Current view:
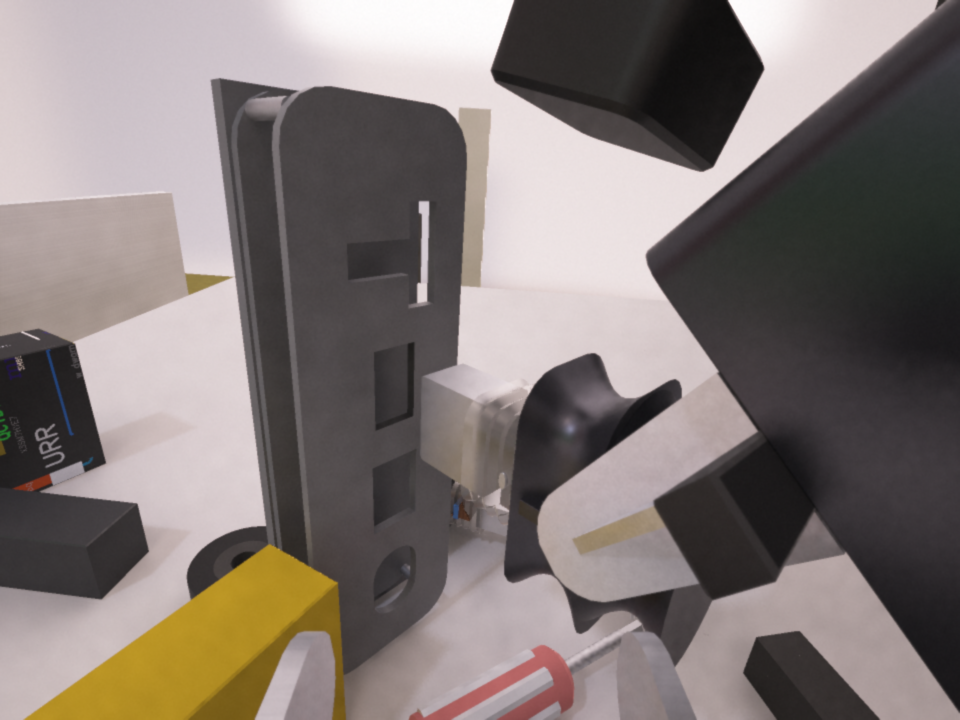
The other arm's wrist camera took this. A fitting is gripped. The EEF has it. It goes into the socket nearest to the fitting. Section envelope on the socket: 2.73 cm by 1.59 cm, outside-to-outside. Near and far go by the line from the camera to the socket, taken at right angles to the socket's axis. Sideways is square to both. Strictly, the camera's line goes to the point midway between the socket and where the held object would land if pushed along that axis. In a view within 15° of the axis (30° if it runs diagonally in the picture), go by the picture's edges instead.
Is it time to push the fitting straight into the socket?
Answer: Yes. It's lined up and straight, so guide it straight in.

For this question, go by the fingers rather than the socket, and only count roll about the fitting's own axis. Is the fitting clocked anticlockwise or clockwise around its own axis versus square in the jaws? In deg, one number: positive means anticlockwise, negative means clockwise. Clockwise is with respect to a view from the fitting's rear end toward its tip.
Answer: 11
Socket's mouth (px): (395, 386)
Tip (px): (439, 409)
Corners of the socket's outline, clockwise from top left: (373, 352), (414, 341), (413, 416), (375, 431)
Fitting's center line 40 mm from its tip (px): (549, 467)
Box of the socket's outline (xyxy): [373, 341, 414, 431]
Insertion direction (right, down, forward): [-0.72, -0.30, 0.62]
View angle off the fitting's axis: 49 deg
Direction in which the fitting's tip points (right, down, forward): [-0.72, -0.30, 0.63]
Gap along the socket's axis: 21.4 mm
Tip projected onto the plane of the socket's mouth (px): (394, 386)
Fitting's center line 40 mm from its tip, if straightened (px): (549, 467)
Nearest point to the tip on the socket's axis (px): (439, 409)
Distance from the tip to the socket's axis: 0.0 mm
